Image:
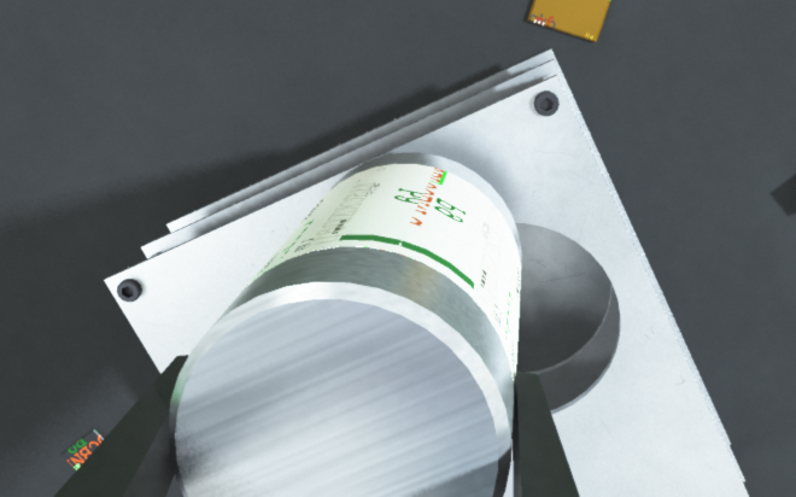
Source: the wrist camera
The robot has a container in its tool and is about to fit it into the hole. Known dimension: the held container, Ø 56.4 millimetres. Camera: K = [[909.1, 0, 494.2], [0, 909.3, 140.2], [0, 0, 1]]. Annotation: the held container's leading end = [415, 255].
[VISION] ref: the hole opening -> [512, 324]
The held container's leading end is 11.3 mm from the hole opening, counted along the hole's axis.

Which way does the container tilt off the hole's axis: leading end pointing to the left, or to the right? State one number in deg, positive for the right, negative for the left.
1.3
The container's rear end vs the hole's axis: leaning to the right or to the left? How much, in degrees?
Left, 1.3°
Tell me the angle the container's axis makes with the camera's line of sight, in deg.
20.6°
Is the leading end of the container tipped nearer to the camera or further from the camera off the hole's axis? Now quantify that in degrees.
Further, 2.2°
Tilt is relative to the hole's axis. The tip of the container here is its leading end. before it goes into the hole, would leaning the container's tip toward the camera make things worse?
no
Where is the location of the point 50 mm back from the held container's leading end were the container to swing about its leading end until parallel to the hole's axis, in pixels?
[387, 342]
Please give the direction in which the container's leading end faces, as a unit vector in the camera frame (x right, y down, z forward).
[0.05, -0.21, 0.98]
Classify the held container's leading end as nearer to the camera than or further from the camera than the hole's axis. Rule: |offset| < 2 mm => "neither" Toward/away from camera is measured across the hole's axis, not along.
Nearer
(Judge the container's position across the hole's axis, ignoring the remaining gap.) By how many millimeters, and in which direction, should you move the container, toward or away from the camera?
21.1 mm away from the camera
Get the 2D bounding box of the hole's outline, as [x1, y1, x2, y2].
[405, 222, 620, 420]
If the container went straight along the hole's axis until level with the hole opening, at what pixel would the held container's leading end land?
[419, 239]
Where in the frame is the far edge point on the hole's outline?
[496, 419]
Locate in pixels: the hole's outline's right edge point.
[618, 340]
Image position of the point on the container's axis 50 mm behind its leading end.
[383, 333]
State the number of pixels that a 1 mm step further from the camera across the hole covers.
3.3
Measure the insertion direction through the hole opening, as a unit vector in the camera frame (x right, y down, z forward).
[0.03, -0.25, 0.97]
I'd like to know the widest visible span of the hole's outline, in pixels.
215 px
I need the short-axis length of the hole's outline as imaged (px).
196 px
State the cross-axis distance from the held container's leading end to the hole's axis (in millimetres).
35.9 mm
